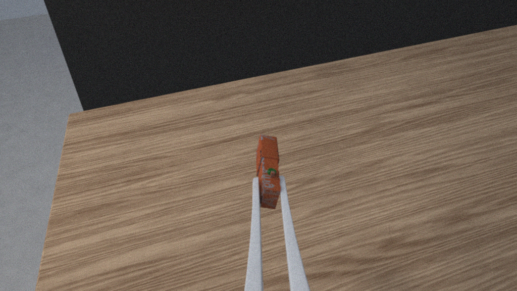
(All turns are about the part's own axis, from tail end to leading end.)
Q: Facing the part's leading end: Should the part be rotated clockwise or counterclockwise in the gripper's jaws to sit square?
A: clockwise
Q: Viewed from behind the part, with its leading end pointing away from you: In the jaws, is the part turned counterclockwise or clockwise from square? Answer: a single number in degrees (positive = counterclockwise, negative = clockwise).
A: -16
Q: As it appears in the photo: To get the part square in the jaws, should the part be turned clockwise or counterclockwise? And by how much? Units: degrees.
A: 16° counterclockwise
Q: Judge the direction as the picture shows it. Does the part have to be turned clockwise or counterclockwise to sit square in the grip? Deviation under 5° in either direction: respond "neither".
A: counterclockwise
